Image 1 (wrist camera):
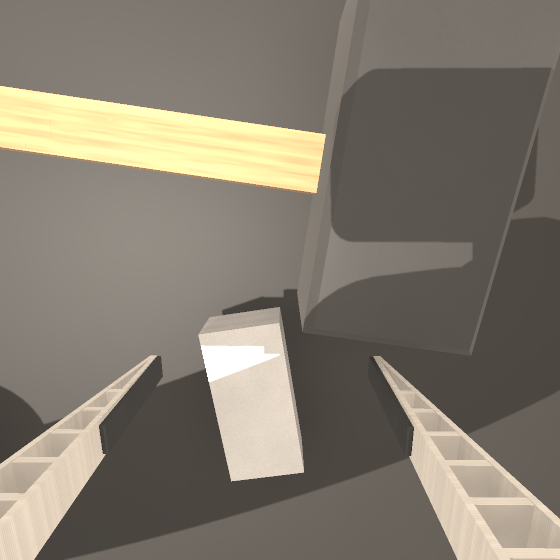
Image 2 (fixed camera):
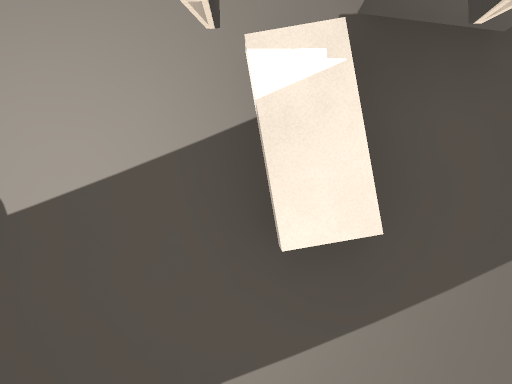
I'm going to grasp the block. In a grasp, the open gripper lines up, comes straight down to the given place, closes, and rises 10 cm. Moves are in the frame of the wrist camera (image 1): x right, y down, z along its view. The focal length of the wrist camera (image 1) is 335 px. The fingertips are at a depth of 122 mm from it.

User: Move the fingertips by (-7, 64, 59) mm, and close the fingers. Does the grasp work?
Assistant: No.

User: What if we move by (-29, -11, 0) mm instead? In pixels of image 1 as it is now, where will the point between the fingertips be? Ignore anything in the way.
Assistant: (183, 336)

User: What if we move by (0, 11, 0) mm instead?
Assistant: (264, 396)

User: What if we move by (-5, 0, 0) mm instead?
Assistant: (249, 366)

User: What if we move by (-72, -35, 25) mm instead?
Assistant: (103, 271)
